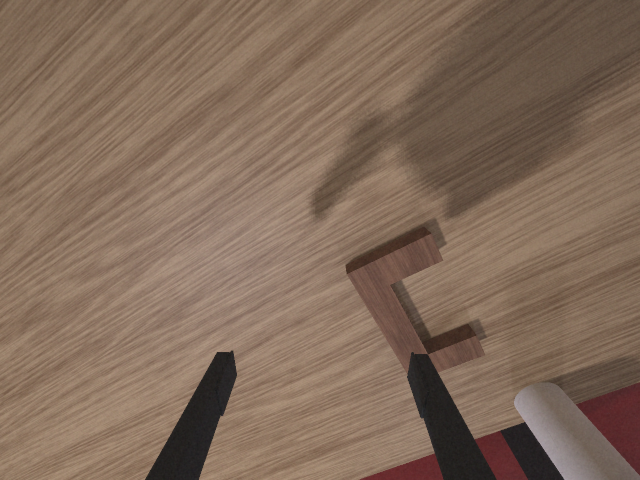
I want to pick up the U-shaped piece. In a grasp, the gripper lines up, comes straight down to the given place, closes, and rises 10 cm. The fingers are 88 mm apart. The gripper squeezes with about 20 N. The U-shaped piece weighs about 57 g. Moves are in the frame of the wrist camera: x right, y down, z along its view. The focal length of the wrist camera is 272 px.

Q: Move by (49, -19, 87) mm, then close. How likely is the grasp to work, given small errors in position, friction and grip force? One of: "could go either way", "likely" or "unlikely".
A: could go either way

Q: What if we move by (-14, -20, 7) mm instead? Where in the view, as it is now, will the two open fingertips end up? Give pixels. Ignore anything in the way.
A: (212, 320) and (377, 321)

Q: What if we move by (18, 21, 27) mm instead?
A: (278, 377) and (423, 379)

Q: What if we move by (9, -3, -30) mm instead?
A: (235, 388) and (458, 391)

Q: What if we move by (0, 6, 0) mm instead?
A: (235, 374) and (409, 376)

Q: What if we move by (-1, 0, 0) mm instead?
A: (233, 362) and (406, 364)

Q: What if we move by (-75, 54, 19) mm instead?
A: (115, 441) and (267, 443)

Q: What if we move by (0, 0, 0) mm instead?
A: (236, 362) and (409, 364)

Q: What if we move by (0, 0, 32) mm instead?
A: (251, 339) and (392, 341)
